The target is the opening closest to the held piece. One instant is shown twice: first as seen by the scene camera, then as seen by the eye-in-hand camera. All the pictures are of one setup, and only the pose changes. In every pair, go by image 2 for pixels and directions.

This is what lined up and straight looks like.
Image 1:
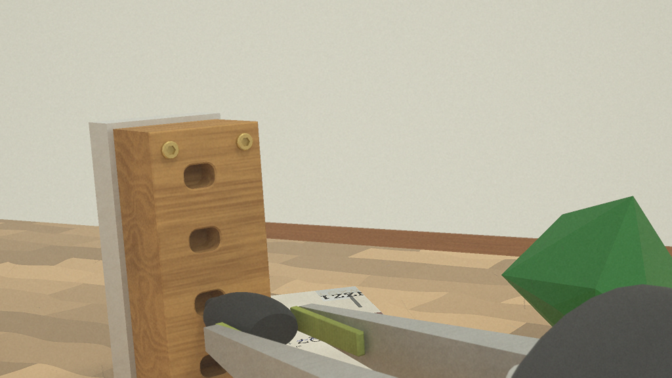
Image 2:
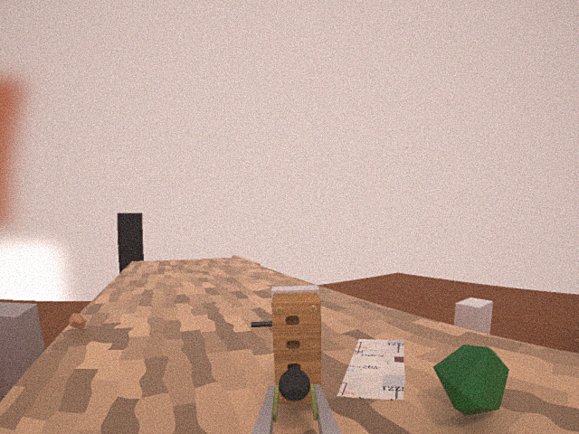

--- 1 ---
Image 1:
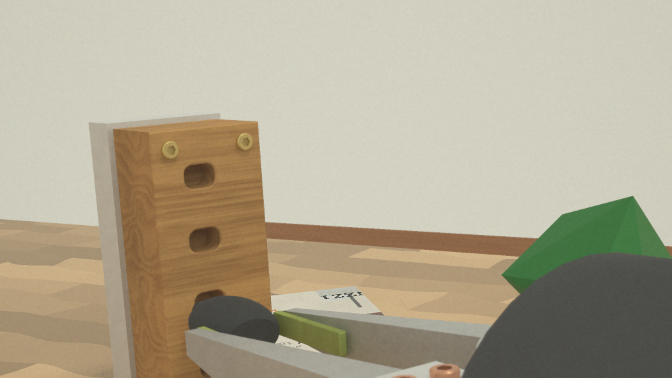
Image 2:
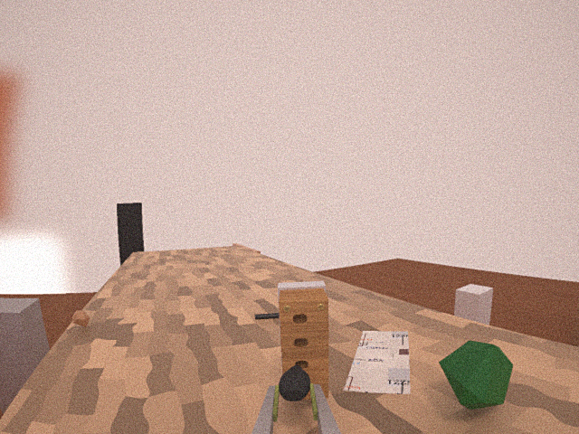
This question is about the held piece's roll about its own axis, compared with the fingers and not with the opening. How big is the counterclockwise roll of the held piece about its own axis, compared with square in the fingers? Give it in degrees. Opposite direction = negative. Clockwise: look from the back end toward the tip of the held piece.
2.1

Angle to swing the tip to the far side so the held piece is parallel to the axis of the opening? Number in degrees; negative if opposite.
-0.3

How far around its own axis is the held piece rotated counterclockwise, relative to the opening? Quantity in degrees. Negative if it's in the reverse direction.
1.4

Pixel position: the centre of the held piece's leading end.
[296, 366]

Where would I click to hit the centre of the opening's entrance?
[301, 365]

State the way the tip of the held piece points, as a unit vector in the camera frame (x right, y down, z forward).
[0.07, -0.01, 1.00]

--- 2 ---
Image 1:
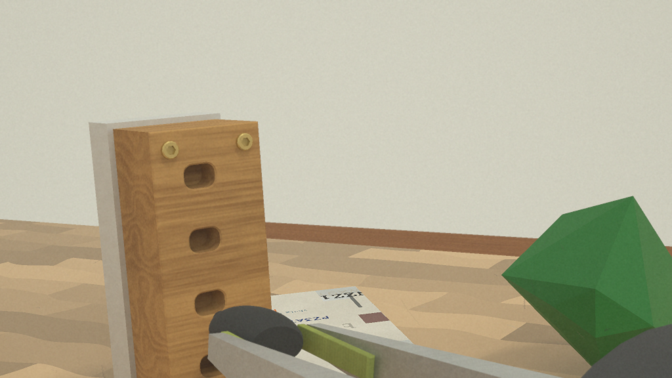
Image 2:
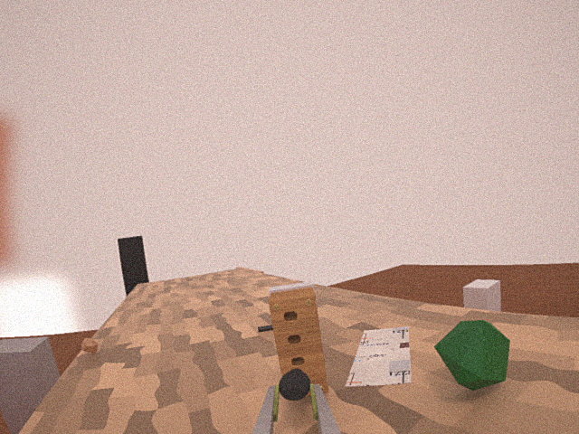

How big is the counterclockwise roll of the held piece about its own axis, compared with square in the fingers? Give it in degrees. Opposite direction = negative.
-0.1

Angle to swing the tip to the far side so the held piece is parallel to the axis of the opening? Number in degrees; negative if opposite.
-2.1

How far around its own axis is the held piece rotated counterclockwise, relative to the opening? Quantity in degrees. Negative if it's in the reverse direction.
-6.9

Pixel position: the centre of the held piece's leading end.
[296, 370]

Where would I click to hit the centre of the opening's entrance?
[297, 361]

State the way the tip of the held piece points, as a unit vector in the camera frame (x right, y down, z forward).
[0.07, 0.08, 0.99]

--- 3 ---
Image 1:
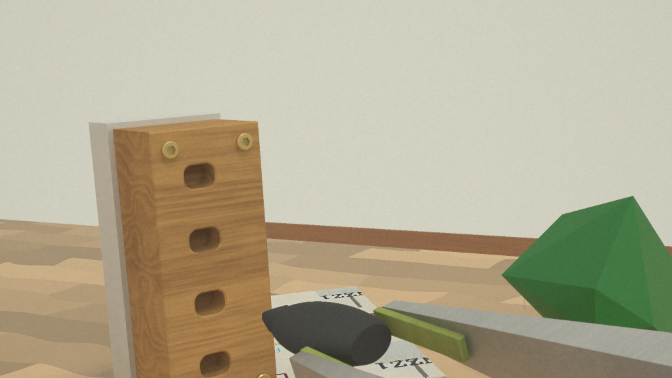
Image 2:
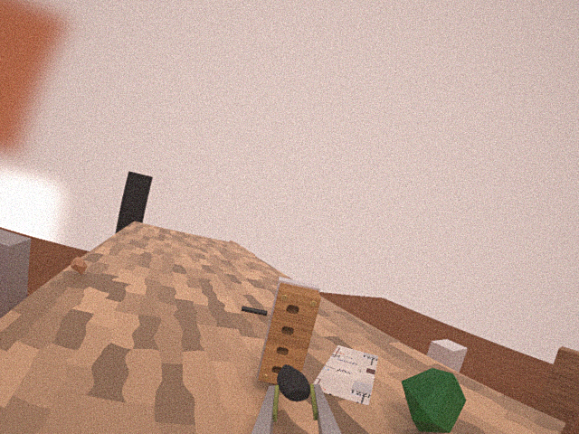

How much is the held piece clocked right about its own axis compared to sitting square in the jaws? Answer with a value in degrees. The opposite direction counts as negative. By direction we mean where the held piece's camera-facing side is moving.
11.4

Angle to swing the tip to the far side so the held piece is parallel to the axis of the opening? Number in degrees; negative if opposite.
4.1

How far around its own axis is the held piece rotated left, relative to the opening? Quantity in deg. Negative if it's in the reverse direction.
3.5

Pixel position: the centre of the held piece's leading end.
[286, 366]

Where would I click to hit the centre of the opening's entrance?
[282, 351]

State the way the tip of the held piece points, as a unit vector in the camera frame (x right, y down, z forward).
[-0.20, -0.05, 0.98]

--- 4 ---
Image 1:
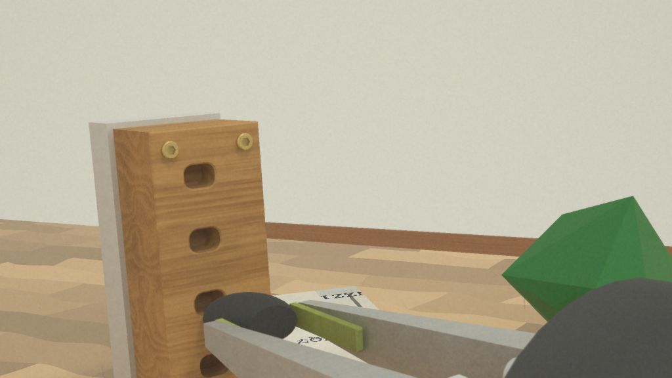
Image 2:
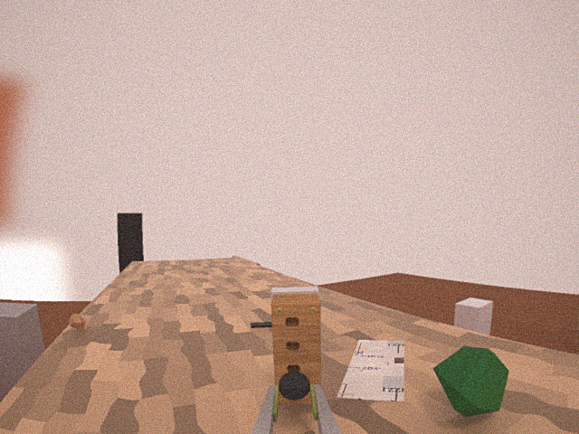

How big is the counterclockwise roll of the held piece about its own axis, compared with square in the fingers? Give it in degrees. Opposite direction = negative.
0.0

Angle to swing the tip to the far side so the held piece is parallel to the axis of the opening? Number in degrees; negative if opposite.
-5.8

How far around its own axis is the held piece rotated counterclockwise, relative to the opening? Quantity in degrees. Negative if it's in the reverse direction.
0.0

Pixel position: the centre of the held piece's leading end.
[293, 371]

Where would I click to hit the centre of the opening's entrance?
[293, 369]

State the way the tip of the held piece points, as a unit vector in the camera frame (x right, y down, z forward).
[-0.01, 0.13, 0.99]
